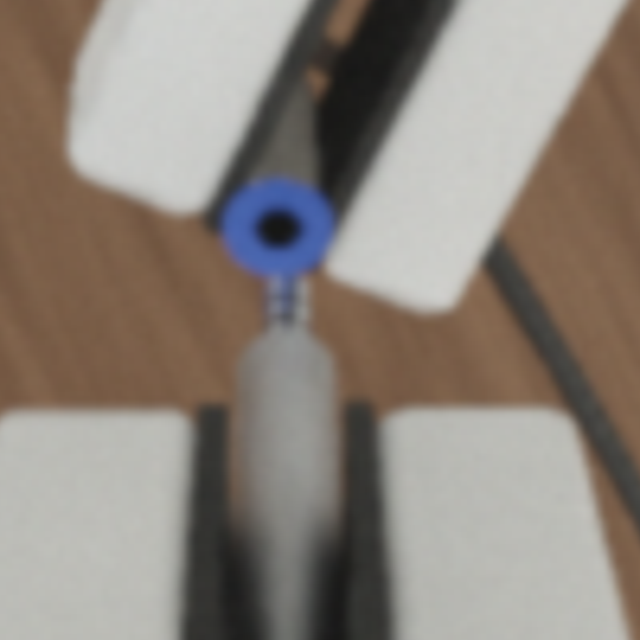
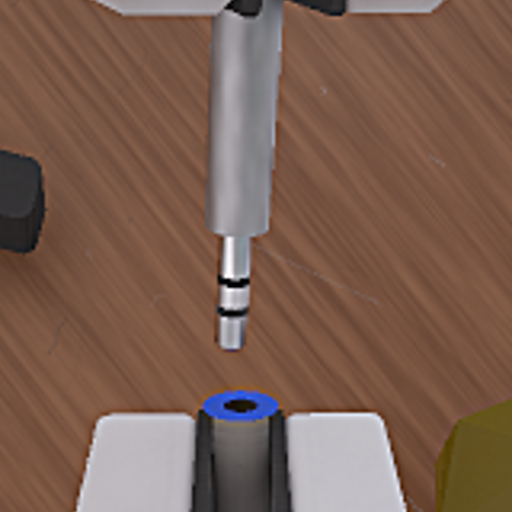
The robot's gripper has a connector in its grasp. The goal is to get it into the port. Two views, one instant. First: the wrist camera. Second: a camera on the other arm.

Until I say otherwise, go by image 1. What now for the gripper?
Swing the connector's tail end 6 degrees to the far side, pivoting on its leading end. Shift the connector 1.6 mm to the near side. Then push it straight in.

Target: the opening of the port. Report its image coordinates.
(278, 228)

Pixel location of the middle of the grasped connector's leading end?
(285, 291)

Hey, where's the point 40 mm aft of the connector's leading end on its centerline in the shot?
(286, 571)

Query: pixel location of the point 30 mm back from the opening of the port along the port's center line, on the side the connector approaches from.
(284, 450)

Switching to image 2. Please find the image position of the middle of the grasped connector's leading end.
(230, 346)

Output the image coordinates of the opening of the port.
(240, 405)

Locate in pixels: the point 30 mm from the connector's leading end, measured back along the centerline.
(244, 68)

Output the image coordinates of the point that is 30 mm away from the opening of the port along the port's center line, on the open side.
(238, 135)

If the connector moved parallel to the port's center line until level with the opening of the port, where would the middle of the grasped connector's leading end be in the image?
(231, 401)

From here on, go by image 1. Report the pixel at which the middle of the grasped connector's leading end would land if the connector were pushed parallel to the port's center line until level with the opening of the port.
(284, 246)

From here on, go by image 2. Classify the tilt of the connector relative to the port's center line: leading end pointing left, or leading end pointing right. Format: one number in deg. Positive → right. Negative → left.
-3

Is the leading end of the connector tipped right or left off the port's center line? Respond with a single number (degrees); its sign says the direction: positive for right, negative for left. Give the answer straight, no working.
-3

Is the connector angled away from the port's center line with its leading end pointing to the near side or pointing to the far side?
Far side

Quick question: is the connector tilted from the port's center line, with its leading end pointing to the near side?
No

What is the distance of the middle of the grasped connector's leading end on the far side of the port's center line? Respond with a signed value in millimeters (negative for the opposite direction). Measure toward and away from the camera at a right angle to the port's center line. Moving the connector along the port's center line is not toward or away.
1.3

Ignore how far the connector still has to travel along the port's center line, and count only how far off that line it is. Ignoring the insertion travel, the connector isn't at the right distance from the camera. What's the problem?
It's too far from the camera.
